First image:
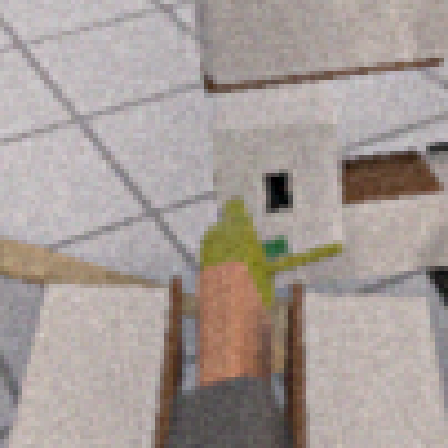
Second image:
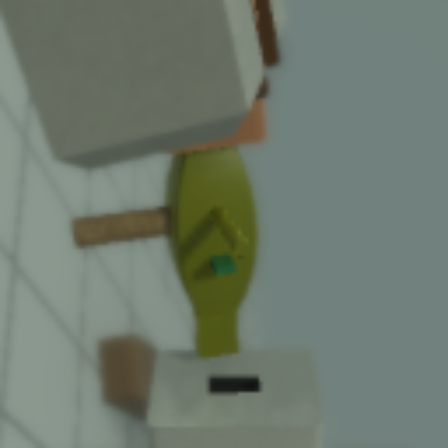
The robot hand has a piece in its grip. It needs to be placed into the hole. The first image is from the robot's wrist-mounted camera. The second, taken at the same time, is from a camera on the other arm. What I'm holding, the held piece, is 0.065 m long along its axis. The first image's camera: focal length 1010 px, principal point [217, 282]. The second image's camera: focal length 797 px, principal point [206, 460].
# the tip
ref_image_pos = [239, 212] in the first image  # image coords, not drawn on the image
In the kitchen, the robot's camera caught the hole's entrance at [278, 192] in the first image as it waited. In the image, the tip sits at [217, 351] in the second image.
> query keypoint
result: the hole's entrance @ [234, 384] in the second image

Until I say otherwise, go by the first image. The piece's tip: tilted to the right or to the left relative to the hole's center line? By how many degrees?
0°

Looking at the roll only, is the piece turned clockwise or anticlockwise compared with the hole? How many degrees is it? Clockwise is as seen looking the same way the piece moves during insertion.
Unclear from this view: probably between 1° anticlockwise and 30° anticlockwise. A closer look or another angle would help.

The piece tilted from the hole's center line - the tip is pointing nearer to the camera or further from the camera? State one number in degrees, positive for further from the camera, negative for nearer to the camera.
-1

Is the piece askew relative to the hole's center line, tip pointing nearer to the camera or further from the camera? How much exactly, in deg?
Nearer, 1°

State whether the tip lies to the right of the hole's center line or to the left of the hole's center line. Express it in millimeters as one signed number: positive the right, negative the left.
-4

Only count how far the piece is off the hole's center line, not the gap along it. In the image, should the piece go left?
No

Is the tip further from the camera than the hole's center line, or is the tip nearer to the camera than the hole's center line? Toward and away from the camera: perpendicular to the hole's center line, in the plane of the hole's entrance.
Further

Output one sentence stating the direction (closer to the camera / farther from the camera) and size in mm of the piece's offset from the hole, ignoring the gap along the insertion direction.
The piece is 2 mm farther from the camera.

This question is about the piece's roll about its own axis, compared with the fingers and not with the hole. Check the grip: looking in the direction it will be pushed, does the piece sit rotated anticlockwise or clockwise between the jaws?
It sits rotated anticlockwise between the jaws.

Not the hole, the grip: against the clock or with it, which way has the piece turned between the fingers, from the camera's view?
against

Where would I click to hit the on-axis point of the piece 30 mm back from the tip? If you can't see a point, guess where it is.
[233, 373]

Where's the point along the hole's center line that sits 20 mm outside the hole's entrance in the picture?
[280, 281]

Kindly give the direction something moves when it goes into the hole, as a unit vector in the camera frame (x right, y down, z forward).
[0.04, -0.49, 0.87]

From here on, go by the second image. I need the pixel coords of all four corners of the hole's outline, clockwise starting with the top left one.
[210, 377], [257, 377], [258, 391], [210, 392]

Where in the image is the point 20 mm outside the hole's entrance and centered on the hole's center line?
[232, 162]

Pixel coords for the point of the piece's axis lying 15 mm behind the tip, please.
[208, 195]

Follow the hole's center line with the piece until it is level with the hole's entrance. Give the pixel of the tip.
[217, 360]

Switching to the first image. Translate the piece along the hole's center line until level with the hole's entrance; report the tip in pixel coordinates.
[239, 208]
